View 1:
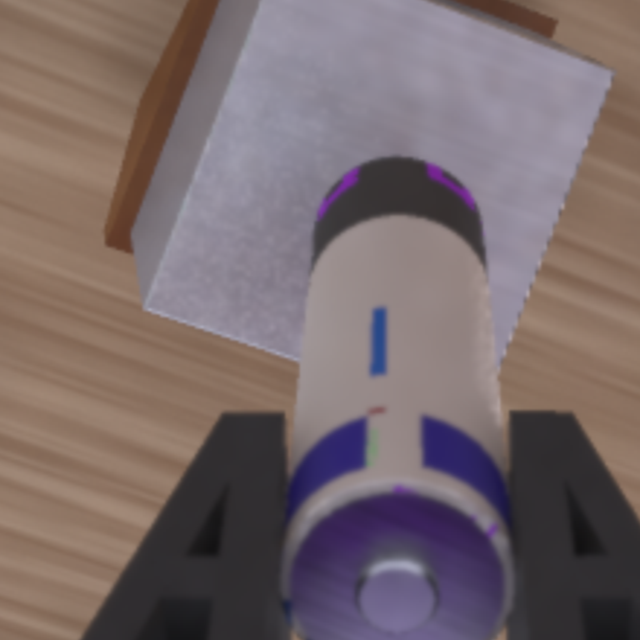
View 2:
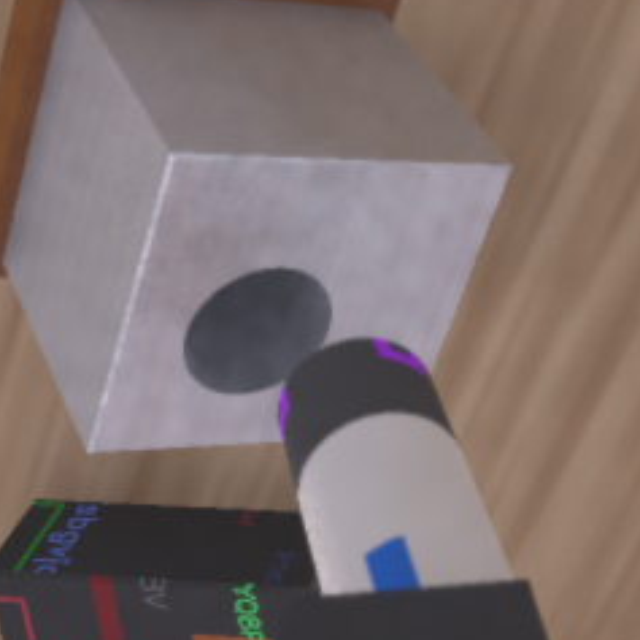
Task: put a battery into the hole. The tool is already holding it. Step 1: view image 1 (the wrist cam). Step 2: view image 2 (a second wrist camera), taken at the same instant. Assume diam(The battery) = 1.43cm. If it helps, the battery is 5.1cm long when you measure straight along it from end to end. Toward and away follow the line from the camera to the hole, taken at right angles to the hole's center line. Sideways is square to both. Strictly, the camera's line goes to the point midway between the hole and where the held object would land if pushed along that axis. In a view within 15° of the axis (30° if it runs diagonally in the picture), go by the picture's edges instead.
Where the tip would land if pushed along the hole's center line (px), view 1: [370, 198]
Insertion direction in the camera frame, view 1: [-0.16, -0.10, 0.98]
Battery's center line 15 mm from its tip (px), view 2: [389, 504]
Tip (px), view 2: [355, 403]
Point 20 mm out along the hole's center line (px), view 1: [435, 290]

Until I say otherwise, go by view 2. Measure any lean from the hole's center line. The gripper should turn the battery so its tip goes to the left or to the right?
So the tip goes to the left.

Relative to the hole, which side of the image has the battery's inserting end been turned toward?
Right
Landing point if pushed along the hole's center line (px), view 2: [293, 303]
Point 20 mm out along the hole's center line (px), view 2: [341, 471]
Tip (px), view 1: [399, 233]
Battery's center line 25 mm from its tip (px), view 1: [398, 379]

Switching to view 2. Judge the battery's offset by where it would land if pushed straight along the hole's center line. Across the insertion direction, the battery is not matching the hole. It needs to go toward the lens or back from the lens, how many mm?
Back from the lens, 1 mm.

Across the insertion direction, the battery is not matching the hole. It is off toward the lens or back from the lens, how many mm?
Toward the lens, 1 mm.
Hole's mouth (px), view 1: [393, 237]
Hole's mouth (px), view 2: [258, 332]

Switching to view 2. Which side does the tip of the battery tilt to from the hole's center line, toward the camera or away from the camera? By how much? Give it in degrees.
14° away

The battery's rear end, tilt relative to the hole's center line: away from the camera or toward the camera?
Toward
